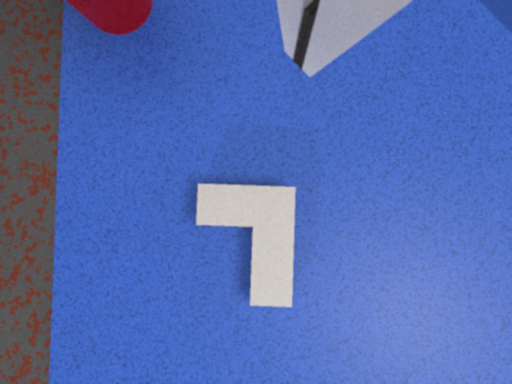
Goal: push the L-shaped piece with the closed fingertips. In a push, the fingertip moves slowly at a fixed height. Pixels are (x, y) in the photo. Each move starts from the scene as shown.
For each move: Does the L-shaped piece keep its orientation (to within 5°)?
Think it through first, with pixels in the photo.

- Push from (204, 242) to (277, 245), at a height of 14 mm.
Center of mass: (257, 232)
Looking along the push, its line passes 8 mm right of the center of mass.
Pushing on the right turns it counterclockwise.
Answer: No.

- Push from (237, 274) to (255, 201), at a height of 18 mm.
Center of mass: (257, 232)
Looking along the push, its line passes 6 mm left of the center of mass.
Pushing on the left turns it clockwise.
Answer: No.

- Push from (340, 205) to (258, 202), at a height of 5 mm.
Center of mass: (257, 232)
Looking along the push, its line passes 20 mm right of the center of mass.
Pushing on the right turns it counterclockwise.
Answer: No.

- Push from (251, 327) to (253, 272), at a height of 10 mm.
Center of mass: (257, 232)
Looking along the push, its line passes 2 mm left of the center of mass.
That leaves almost no lever to turn it.
Answer: Yes.

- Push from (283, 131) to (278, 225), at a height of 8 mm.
Center of mass: (257, 232)
Looking along the push, its line passes 14 mm left of the center of mass.
Pushing on the left turns it clockwise.
Answer: No.
